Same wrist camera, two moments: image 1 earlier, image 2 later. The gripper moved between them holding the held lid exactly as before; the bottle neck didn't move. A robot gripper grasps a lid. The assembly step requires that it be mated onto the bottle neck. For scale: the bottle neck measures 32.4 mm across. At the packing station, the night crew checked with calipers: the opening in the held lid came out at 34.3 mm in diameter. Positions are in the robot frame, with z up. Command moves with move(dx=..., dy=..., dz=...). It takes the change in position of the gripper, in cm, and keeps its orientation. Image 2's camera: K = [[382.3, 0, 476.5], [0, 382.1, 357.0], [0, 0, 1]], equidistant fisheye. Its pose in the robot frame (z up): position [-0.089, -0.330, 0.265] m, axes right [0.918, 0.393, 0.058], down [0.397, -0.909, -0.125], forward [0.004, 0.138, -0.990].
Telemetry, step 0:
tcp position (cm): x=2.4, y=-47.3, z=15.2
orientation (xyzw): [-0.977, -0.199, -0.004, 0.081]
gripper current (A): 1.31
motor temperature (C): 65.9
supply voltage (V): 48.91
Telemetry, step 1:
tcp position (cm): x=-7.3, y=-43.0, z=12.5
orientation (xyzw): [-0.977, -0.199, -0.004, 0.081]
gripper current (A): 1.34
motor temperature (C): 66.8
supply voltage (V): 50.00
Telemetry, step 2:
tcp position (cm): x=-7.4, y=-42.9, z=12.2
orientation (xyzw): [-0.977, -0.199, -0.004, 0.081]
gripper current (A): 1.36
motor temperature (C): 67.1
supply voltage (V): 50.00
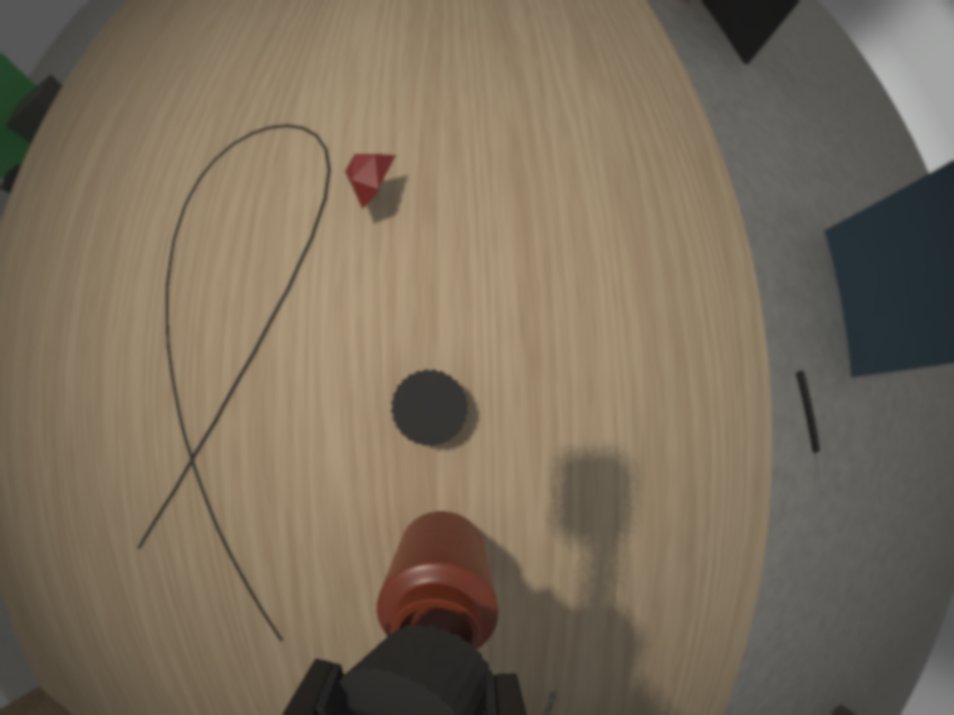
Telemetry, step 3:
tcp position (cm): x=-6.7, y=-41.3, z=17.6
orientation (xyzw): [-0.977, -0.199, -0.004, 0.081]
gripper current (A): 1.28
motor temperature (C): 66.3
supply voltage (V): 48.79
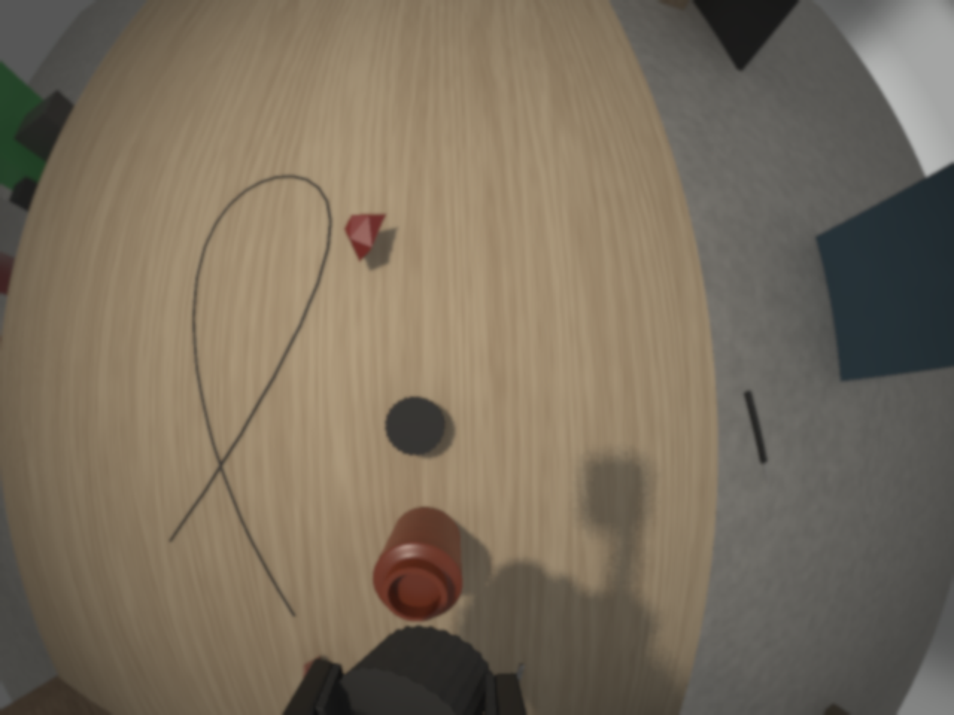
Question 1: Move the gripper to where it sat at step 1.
move(dx=-0.6, dy=-1.7, dz=-5.1)
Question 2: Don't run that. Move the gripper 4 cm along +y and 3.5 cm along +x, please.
move(dx=3.5, dy=4.0, dz=0.0)
